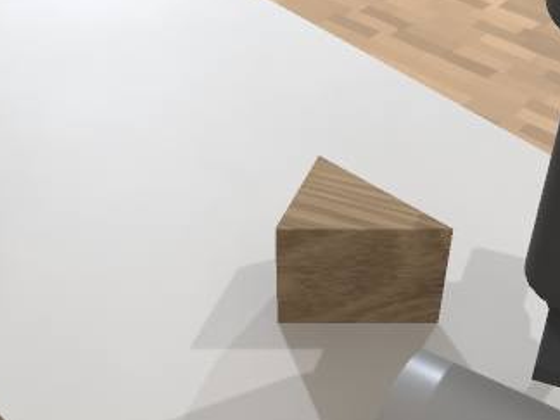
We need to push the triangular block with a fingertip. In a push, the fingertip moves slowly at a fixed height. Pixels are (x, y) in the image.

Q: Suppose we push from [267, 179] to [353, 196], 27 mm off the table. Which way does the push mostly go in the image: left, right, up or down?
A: right

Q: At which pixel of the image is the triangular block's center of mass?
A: [345, 252]

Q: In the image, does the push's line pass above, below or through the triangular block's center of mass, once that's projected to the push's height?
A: Above it

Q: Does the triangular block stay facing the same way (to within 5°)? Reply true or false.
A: false
